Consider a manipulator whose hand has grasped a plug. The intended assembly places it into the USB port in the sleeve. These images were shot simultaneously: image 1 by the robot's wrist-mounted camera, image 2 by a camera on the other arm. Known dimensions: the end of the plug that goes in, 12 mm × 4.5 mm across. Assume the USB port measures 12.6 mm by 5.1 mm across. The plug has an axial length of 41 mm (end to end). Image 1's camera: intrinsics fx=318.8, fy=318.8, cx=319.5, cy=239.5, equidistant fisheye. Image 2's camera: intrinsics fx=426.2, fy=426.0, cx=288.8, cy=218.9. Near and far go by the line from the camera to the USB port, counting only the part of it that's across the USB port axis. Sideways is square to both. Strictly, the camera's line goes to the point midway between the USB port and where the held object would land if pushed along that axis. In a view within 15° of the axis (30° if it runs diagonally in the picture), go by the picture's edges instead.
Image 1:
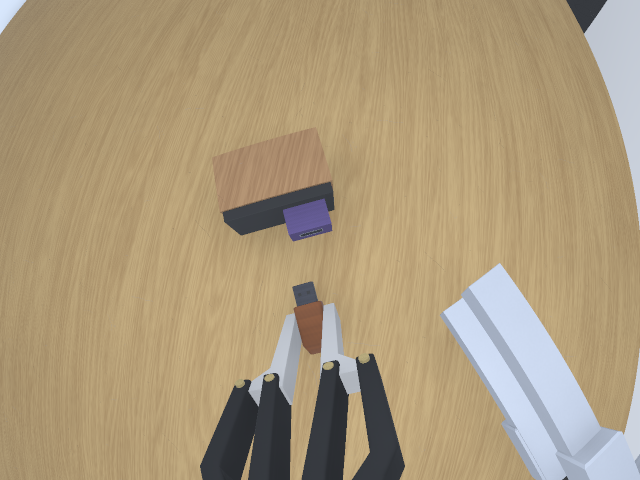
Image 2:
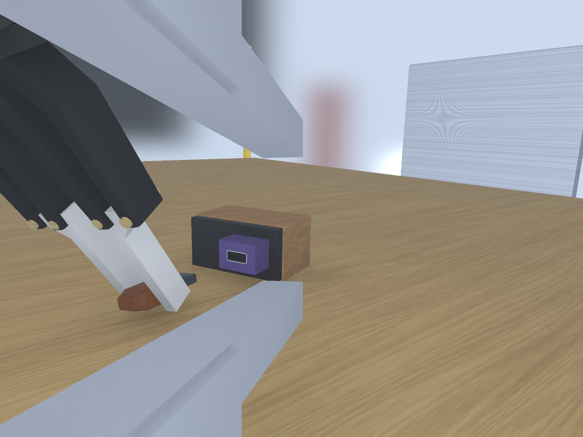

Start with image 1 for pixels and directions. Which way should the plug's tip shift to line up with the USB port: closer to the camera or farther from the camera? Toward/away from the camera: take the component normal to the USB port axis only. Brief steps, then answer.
Image 1: tip at (302, 284), USB port at (311, 232)
Image 2: tip at (187, 277), USB port at (236, 257)
Let g be the gap along the axis, d the offset away from image 1's camera, and s the offset to the right in image 1
s ≈ -12.3 mm
In image 1 it looks 27.3 mm out along the axis: 0.97 g + 0.26 d + 0.01 s = 27.3
In image 2 it looks -0.8 mm across the axis (down is positive): 0.85 d + 0.53 s = -0.8
Solving: g = 26.5 mm, d = 6.7 mm
Final answer: closer
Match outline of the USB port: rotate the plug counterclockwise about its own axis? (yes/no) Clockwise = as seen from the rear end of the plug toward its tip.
no
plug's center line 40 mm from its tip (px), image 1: (320, 351)
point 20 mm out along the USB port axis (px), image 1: (320, 266)
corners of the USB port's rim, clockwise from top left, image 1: (300, 234), (321, 228), (322, 231), (301, 236)
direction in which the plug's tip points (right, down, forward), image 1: [-0.25, -0.94, 0.23]
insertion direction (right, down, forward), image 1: [-0.25, -0.94, 0.23]
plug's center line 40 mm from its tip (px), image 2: (127, 303)
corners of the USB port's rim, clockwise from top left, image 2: (227, 250), (246, 254), (246, 263), (227, 259)
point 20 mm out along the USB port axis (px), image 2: (214, 266)
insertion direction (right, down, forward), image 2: [0.46, -0.18, 0.87]
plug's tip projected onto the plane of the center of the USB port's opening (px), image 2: (218, 263)
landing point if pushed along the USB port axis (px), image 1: (291, 240)
